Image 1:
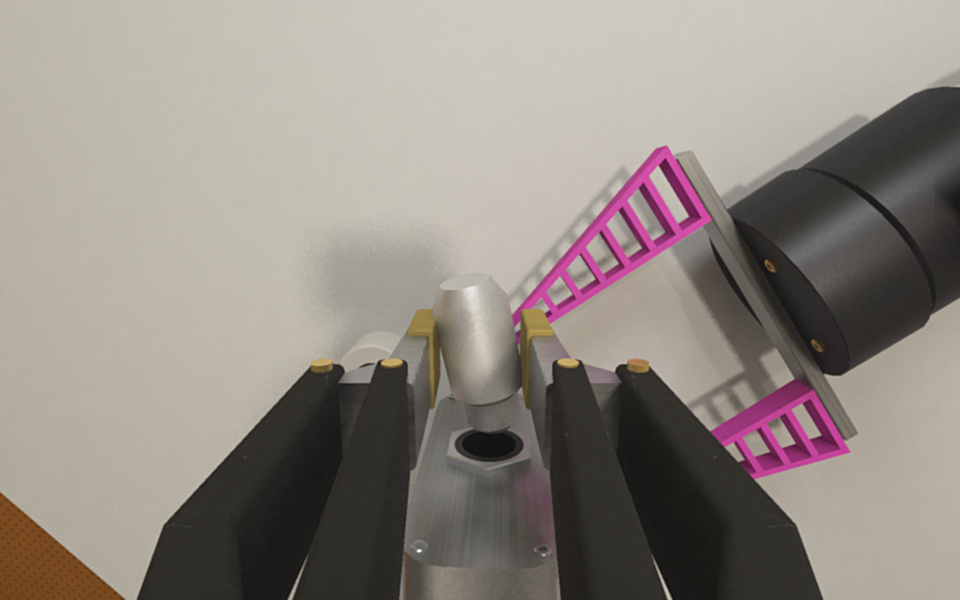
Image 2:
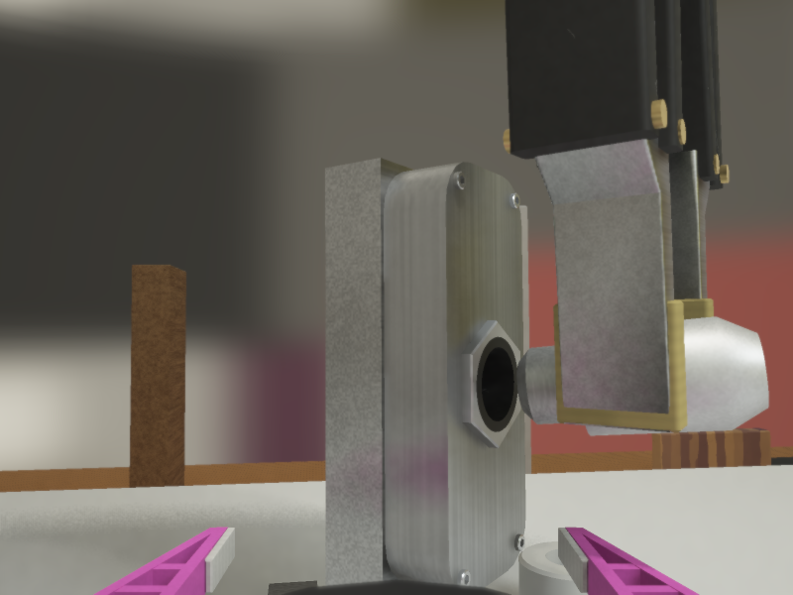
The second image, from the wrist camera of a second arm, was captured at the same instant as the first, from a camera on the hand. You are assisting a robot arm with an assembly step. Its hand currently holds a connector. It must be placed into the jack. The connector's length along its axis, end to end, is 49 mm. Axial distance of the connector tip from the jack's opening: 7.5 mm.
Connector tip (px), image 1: (496, 422)
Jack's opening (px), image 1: (489, 443)
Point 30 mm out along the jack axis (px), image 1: (489, 356)
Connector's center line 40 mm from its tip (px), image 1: (470, 308)
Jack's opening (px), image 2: (498, 384)
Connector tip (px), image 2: (523, 386)
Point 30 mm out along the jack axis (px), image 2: (625, 390)
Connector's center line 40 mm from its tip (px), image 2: (713, 373)
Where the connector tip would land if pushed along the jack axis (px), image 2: (494, 385)
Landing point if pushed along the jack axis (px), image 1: (496, 443)
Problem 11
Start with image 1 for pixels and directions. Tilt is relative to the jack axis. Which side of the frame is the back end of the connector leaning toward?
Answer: Left
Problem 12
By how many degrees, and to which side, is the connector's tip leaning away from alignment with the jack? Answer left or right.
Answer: 11.4 degrees, right
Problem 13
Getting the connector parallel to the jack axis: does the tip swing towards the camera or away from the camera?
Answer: Towards
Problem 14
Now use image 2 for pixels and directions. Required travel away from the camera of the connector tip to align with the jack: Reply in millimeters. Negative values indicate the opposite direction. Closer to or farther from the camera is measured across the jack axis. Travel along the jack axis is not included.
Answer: 2.3
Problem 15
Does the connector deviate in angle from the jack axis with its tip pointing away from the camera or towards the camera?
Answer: Towards
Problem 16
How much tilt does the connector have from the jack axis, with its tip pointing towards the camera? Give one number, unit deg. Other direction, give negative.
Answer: 10.8
